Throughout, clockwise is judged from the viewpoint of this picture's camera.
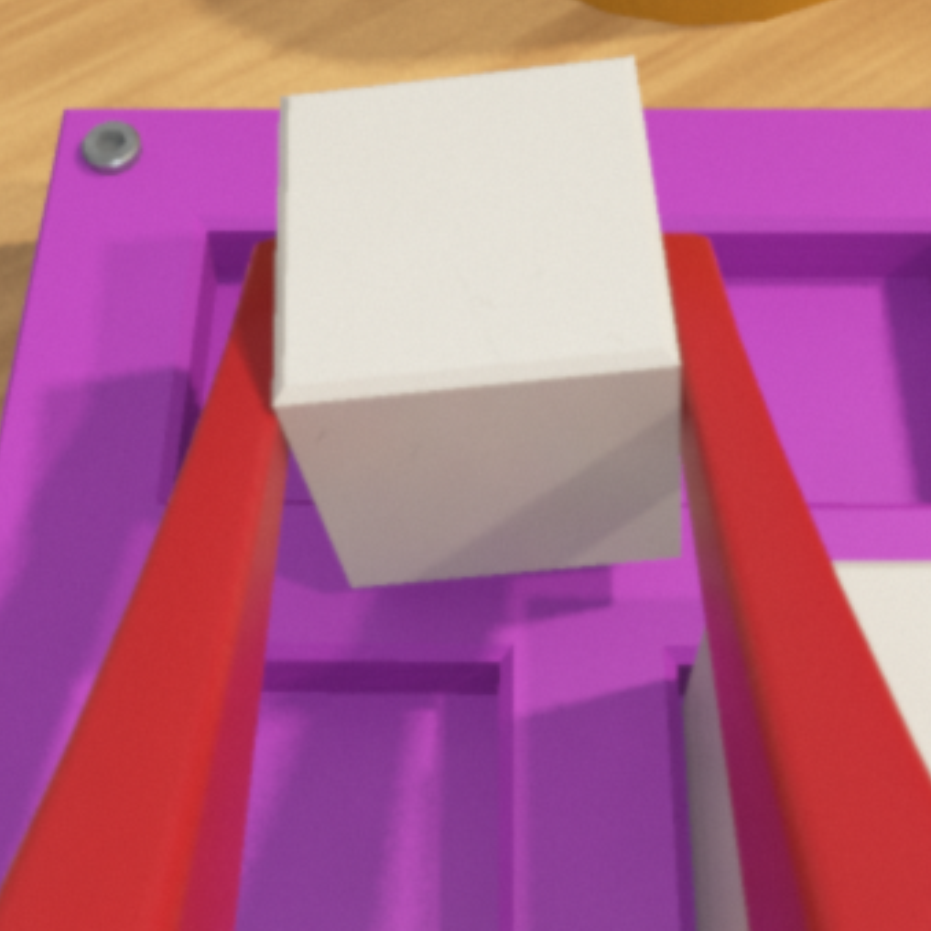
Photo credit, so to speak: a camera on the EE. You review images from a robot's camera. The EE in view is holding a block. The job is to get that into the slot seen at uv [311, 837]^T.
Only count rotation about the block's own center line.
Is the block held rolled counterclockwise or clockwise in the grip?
Counterclockwise
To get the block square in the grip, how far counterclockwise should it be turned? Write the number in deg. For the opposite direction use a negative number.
-3
